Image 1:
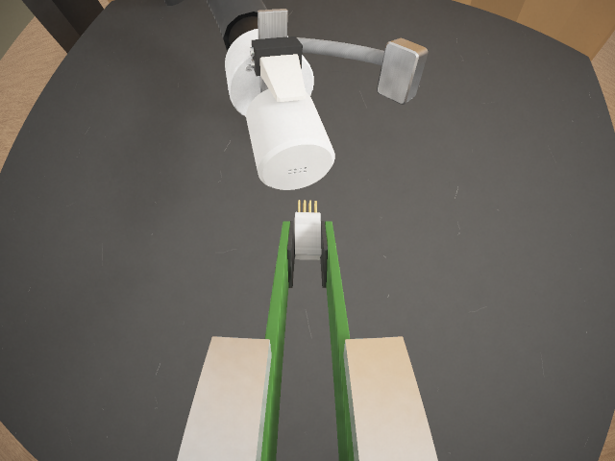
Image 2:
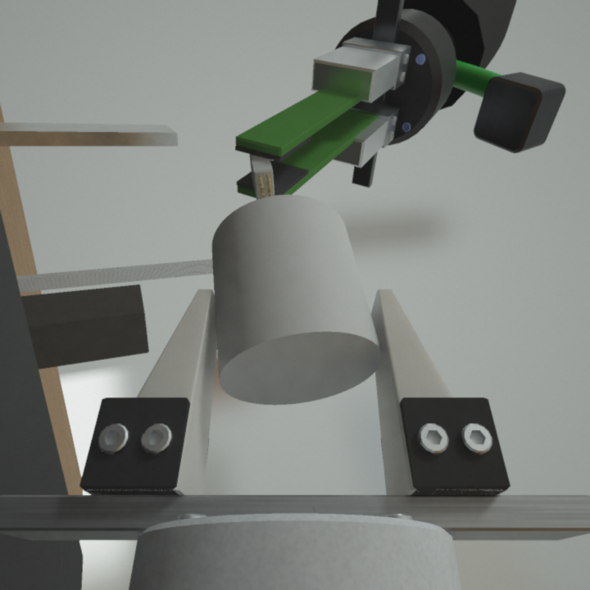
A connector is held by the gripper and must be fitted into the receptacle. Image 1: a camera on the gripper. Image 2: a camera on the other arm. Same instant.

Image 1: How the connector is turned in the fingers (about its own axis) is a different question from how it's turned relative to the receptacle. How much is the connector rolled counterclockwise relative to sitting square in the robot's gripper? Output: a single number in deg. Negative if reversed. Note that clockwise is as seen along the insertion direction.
-5
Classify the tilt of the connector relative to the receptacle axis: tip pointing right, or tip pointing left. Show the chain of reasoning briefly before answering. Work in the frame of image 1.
Tip at (307, 202)
20 mm back along its center line: (307, 241)
If it were straight, that would be at (319, 240)
The difference has a component of 11.5 px left
At about 2.3 px/mm, that's 11.5 / 2.3 = 5.0 mm
Its tail end leans asin(5.0 / 20) = 14° that way, so its tip points right
Answer: right
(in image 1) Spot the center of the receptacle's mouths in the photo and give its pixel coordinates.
(297, 171)
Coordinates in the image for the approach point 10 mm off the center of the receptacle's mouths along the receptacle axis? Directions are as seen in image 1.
(302, 187)
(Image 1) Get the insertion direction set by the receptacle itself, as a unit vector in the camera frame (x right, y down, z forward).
[-0.26, -0.87, 0.42]
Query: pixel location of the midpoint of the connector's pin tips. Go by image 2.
(267, 197)
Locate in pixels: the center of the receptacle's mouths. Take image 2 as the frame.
(274, 241)
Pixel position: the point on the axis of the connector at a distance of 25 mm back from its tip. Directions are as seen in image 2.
(259, 163)
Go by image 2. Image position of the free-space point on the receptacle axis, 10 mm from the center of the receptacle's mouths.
(270, 217)
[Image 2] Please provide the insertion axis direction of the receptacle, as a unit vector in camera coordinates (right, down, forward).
[0.15, 0.82, -0.56]
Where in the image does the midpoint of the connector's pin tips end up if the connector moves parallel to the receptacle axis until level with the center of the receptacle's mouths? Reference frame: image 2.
(274, 241)
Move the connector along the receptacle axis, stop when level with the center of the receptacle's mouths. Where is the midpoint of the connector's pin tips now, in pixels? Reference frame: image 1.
(297, 170)
